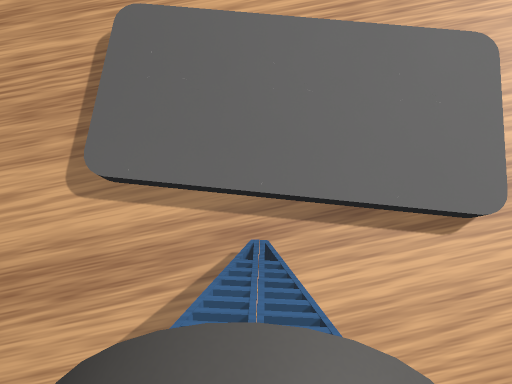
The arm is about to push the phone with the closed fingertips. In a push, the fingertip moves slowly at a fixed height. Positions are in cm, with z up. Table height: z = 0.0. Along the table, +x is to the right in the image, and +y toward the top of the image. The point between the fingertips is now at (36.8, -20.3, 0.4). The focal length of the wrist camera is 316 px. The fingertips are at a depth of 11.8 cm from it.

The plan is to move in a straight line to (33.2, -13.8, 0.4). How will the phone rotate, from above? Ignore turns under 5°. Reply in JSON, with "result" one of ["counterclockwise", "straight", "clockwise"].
{"result": "clockwise"}

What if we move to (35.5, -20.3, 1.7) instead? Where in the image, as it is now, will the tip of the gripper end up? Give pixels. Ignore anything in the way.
(220, 248)
